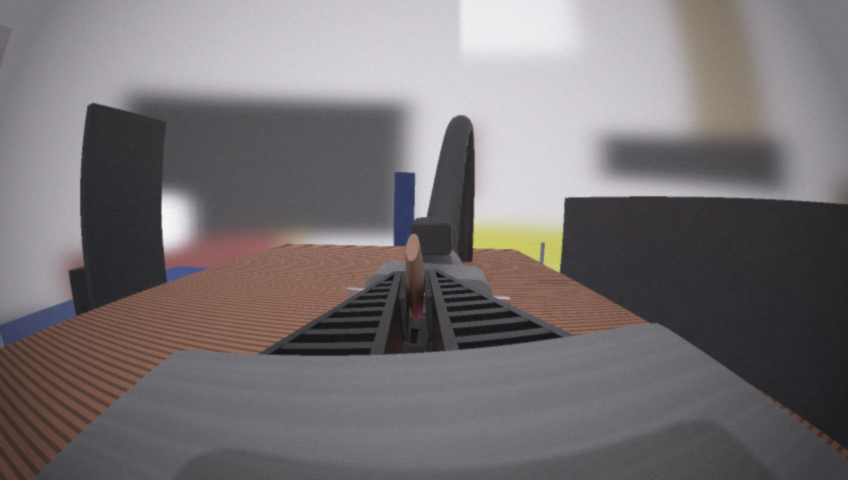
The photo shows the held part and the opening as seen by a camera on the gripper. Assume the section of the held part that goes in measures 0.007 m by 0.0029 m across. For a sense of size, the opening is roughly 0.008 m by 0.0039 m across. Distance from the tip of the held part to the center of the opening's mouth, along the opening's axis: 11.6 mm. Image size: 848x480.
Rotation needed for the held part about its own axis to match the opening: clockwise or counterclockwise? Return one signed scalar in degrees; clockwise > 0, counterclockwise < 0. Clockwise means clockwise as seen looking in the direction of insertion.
2
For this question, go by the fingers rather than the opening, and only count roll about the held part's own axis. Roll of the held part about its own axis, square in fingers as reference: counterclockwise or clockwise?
Clockwise
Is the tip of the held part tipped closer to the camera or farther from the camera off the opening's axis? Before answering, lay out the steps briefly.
If it were straight, the held part would be seen about 31° from end-on
It's seen about 25° from end-on
Its tail end leans 31 - 25 = 6° closer to the camera, so its tip points farther from the camera
Final answer: Farther
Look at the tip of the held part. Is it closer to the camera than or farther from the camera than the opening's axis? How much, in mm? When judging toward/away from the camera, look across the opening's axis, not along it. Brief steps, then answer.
Tip at [418, 313], opening at [413, 336]
Gap along the axis ≈ 11.6 mm
Pushed straight in, it lands at [419, 325]
Its miss has a component of 9.5 px farther from the camera
Scale that way ≈ 1.81 px/mm
Offset = 9.5 / 1.81 = 5.2 mm
Final answer: 5.2 mm farther
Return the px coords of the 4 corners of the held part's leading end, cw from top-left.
[416, 308], [421, 308], [420, 319], [415, 319]
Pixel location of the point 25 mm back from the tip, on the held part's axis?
[415, 286]
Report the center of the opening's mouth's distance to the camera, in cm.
15.7 cm
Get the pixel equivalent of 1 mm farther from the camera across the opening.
1.8
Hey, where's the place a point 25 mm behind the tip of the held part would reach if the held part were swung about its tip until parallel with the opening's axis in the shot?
[415, 280]
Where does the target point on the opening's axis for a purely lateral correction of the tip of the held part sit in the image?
[412, 324]
